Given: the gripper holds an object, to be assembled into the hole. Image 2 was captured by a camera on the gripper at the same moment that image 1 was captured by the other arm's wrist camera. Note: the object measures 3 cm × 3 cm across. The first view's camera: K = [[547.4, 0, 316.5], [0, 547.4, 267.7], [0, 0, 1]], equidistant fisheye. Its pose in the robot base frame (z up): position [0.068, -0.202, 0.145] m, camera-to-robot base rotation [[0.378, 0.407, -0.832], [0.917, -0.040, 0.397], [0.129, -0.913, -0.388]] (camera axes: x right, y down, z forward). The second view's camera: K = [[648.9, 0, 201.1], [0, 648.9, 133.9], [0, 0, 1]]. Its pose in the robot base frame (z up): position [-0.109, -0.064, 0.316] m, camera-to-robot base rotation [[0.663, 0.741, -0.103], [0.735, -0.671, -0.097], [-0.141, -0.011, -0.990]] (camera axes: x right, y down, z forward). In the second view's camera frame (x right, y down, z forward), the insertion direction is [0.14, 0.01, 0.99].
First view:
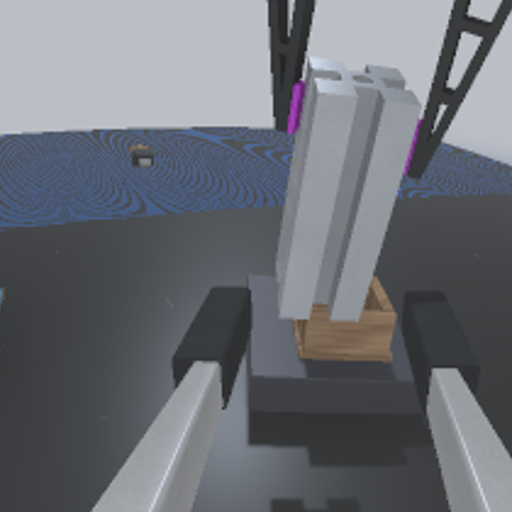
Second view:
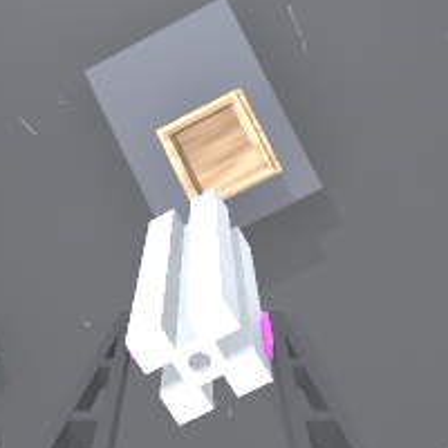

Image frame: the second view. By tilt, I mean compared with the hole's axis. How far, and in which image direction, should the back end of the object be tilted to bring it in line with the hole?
8° to the left
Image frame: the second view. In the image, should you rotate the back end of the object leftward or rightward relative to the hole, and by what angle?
Leftward, 8°
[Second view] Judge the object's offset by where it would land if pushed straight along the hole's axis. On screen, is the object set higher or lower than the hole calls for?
lower
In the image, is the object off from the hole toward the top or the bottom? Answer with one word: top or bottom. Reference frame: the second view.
bottom
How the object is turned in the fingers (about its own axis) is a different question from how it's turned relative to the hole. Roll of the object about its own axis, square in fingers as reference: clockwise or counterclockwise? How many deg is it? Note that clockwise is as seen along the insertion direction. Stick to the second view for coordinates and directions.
counterclockwise, 29 deg
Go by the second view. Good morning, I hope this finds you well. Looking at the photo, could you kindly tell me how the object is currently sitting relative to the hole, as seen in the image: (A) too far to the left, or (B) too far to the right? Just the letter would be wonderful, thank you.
A
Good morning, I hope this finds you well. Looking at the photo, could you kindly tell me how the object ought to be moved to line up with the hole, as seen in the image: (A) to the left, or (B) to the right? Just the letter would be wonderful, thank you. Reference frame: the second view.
B
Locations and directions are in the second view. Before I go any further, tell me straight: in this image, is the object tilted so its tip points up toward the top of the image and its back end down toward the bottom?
Yes
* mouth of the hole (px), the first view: (346, 291)
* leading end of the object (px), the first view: (315, 291)
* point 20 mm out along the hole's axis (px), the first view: (352, 251)
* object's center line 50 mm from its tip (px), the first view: (339, 183)
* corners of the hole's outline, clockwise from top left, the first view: (309, 275), (371, 279), (386, 309), (316, 305)
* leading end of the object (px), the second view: (200, 234)
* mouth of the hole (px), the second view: (214, 150)
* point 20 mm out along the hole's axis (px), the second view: (208, 151)
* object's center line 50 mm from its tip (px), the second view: (200, 295)
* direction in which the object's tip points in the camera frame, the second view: [0.00, -0.25, 0.97]
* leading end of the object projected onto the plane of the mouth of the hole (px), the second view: (204, 230)
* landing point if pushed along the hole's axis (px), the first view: (311, 320)
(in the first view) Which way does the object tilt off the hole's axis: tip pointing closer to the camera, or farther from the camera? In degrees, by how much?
farther, 17 deg
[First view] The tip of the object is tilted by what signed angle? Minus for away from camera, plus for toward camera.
-17°
